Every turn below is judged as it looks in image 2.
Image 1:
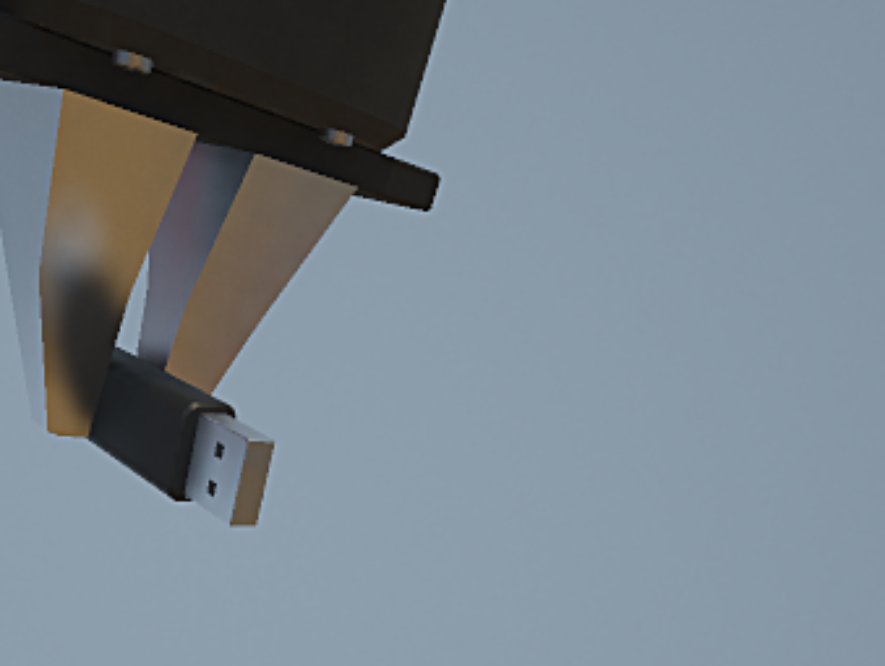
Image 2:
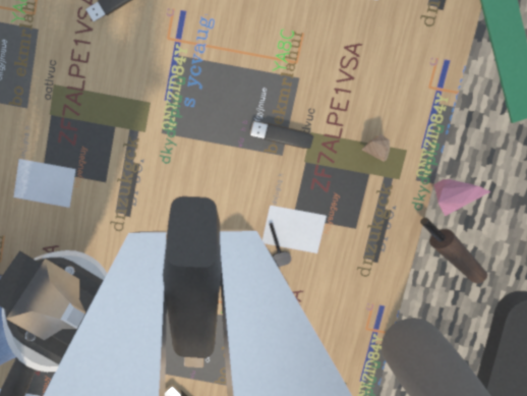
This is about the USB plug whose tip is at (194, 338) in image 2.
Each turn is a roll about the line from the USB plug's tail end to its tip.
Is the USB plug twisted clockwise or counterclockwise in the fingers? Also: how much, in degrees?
Clockwise, 4 deg
